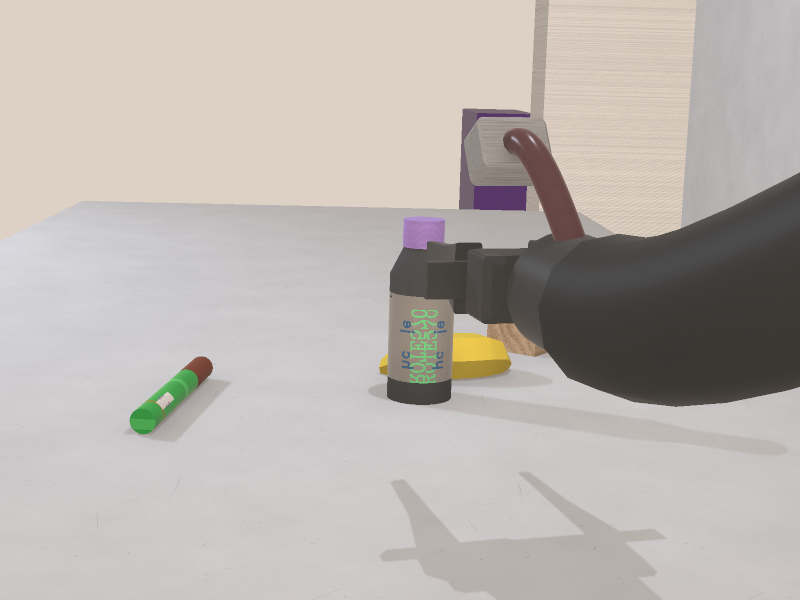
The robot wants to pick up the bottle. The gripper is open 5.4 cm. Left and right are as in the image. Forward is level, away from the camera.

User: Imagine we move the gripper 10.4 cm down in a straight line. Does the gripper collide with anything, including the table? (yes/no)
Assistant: yes
